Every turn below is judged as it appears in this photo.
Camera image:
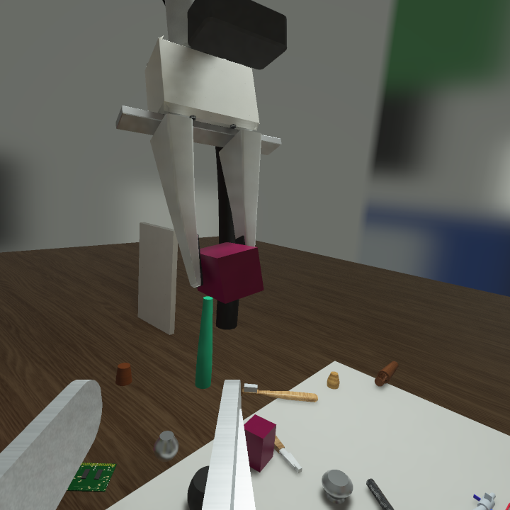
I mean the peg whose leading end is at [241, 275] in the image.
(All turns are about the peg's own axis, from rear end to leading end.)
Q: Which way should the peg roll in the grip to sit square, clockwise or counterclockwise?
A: Clockwise
